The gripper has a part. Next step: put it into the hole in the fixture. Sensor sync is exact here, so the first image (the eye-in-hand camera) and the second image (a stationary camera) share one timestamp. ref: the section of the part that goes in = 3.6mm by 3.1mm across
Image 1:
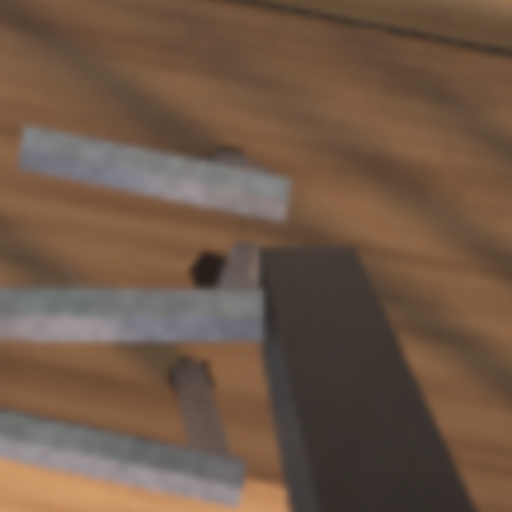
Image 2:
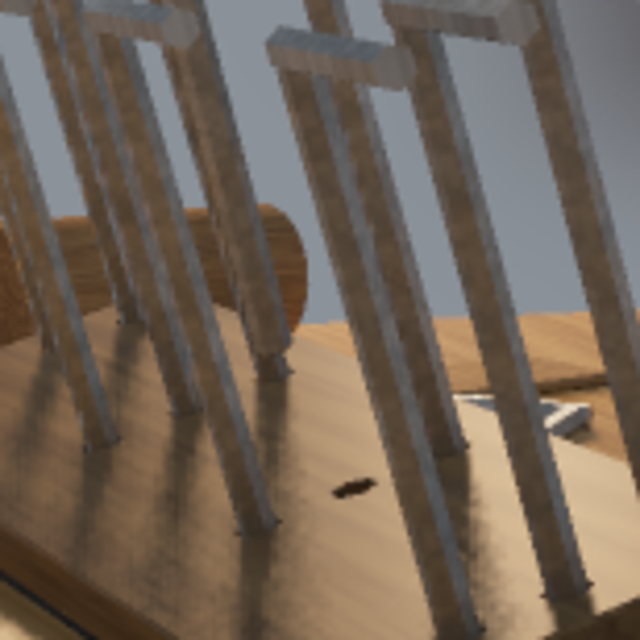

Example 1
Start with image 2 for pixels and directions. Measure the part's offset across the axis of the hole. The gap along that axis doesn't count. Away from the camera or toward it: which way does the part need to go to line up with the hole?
toward
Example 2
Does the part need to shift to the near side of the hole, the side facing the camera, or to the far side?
near
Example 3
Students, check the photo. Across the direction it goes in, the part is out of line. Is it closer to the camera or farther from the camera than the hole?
Farther
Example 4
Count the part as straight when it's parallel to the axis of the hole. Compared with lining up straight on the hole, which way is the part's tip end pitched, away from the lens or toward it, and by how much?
Away from the lens, 4°
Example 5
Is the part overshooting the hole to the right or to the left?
left
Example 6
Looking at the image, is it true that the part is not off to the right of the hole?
Yes
